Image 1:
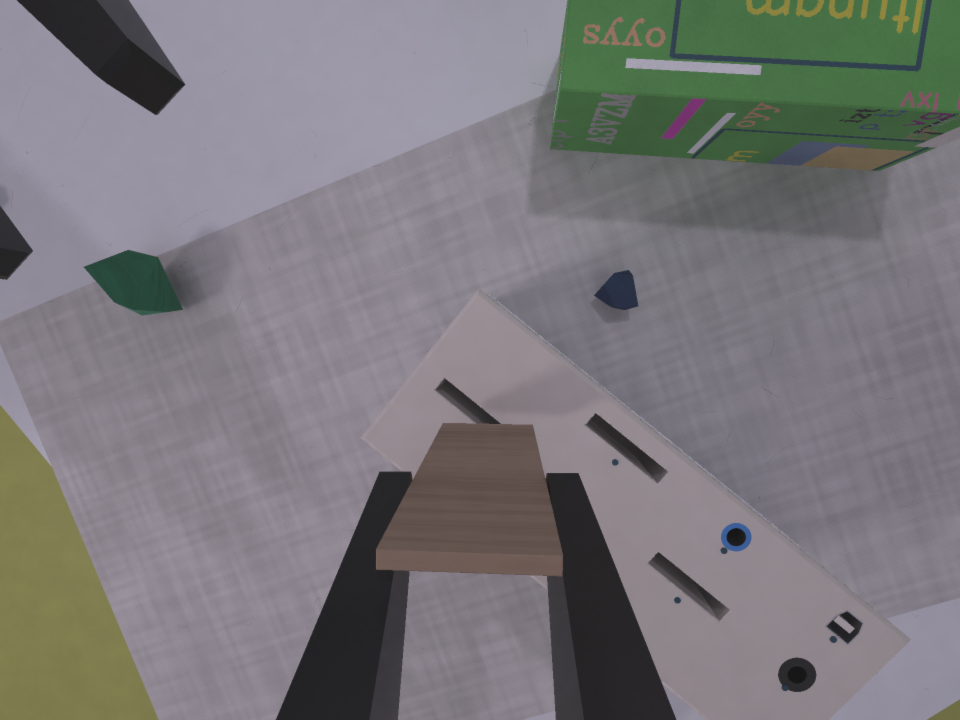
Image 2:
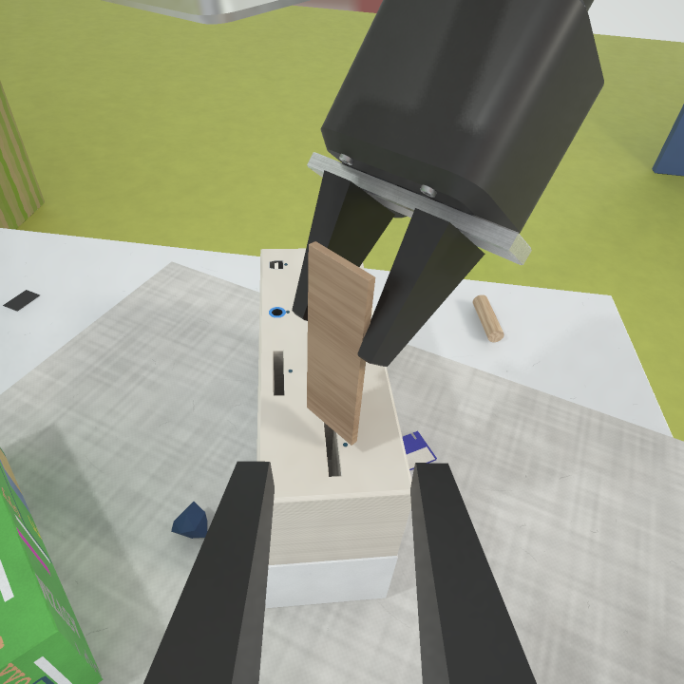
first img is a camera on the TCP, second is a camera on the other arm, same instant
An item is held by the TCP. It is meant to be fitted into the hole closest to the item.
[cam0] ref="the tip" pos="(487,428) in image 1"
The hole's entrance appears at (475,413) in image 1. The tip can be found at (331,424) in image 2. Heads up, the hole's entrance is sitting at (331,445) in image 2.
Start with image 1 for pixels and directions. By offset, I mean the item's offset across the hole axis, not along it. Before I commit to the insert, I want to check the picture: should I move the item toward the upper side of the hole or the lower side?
Move it toward the upper side in the picture.
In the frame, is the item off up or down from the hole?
down
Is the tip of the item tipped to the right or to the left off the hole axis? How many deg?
1.8° left
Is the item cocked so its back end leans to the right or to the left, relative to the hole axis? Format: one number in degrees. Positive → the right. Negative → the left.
1.8
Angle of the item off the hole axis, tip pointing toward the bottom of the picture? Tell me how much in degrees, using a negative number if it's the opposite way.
-1.3
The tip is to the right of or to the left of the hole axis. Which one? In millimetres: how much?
4.4 mm right
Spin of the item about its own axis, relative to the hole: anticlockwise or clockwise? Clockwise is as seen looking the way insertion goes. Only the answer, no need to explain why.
anticlockwise
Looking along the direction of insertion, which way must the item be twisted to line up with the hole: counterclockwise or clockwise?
clockwise
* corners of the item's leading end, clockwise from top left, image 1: (443,422), (532,424), (532,434), (442,432)
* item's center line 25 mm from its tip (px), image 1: (484,452)
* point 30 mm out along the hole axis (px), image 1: (464,435)
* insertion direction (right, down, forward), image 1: [0.08, -0.09, 0.99]
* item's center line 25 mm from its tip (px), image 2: (333,381)
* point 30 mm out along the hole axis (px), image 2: (335,398)
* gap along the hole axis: 7.4 mm
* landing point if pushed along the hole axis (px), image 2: (330,435)
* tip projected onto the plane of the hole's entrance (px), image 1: (489,423)
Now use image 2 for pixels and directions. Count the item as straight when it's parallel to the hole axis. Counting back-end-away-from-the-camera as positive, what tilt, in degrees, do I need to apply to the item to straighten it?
-2.2 degrees
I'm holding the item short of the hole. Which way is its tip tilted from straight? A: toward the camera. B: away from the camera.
A
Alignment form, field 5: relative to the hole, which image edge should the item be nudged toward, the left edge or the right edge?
Right edge
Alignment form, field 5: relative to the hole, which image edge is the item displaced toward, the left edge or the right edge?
Left edge
